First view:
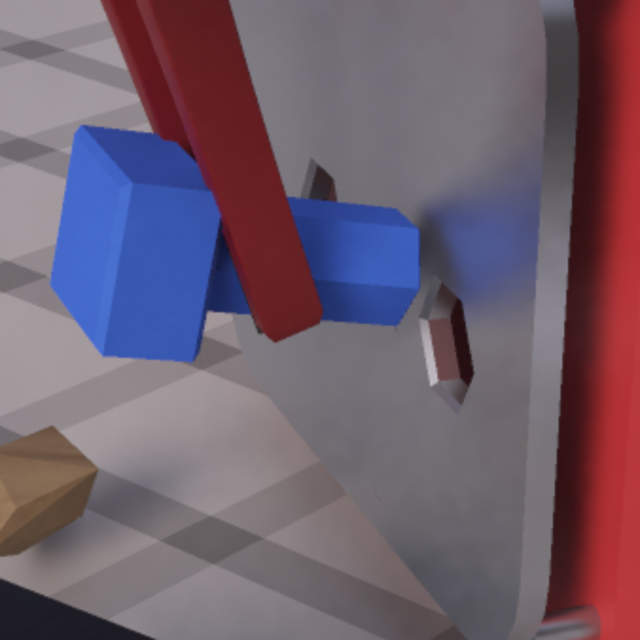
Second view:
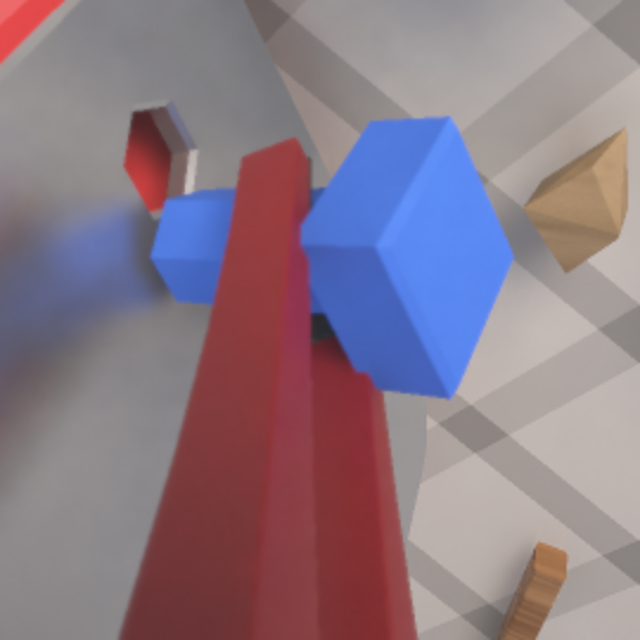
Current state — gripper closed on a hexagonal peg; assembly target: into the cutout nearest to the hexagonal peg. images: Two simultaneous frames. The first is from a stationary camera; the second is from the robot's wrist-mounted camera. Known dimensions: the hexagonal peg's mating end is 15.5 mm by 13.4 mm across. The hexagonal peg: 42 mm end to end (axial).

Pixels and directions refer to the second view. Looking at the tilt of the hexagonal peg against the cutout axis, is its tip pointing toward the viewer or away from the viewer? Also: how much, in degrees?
away, 10°

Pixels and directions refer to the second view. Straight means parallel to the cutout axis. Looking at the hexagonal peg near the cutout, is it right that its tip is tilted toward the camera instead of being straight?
No

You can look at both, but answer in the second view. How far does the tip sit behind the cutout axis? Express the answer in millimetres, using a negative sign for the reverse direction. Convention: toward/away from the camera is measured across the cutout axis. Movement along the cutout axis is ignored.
0

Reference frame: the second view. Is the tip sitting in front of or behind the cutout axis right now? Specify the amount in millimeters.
0 mm

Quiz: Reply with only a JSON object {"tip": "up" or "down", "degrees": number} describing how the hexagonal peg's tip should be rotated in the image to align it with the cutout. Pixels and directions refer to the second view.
{"tip": "down", "degrees": 7}

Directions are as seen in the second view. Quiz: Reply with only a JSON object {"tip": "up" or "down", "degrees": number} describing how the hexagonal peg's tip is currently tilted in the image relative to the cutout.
{"tip": "up", "degrees": 7}

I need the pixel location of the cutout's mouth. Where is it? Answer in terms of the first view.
(445, 345)

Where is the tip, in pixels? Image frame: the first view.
(399, 267)

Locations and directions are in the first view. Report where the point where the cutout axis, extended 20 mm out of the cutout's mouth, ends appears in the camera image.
(297, 364)

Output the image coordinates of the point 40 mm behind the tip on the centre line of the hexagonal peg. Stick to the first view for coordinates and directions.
(97, 239)

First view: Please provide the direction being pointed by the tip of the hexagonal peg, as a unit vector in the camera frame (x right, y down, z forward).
[0.84, 0.02, 0.54]

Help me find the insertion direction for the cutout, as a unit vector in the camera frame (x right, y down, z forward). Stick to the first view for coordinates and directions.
[0.87, -0.17, 0.46]

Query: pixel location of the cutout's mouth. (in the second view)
(162, 157)

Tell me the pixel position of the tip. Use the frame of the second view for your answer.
(188, 243)

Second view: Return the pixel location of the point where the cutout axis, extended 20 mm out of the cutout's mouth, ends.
(284, 133)

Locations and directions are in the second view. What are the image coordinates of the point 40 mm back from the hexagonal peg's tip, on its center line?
(444, 252)

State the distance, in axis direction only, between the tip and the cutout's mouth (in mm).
3 mm

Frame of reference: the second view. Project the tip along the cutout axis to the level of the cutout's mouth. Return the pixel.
(173, 246)

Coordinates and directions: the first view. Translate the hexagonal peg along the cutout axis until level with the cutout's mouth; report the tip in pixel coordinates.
(418, 265)

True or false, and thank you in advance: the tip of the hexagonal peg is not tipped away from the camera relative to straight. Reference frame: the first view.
False

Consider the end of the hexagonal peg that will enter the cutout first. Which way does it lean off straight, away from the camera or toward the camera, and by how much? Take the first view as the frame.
Away from the camera, 5°
